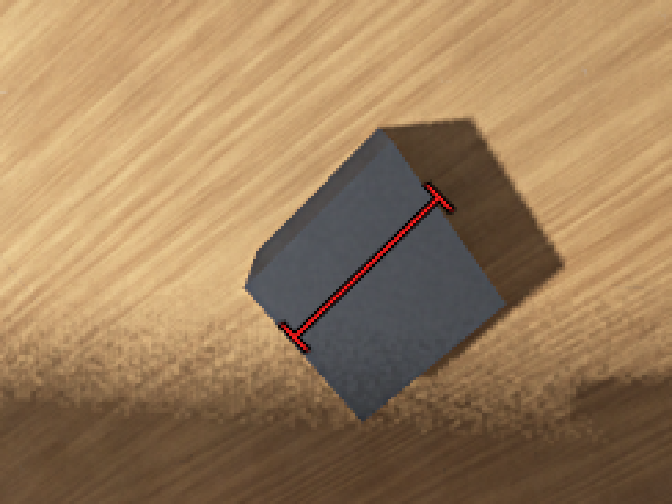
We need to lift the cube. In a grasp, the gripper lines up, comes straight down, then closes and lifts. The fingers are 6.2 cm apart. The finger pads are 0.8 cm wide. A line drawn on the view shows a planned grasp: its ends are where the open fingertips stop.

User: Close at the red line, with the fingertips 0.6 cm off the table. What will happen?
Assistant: It's held firmly, and lifts cleanly.
